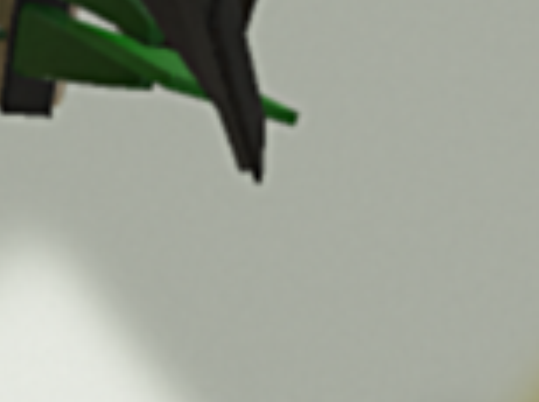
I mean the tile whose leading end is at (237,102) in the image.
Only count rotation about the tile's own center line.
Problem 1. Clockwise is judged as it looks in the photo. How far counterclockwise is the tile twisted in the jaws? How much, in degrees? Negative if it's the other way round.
-8.6
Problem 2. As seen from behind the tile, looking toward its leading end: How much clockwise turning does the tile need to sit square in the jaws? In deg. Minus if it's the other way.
8.6
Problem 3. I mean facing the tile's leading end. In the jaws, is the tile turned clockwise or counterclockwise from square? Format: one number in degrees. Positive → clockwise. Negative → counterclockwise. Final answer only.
8.6
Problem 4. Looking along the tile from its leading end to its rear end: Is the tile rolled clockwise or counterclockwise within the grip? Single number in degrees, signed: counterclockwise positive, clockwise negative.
-8.6
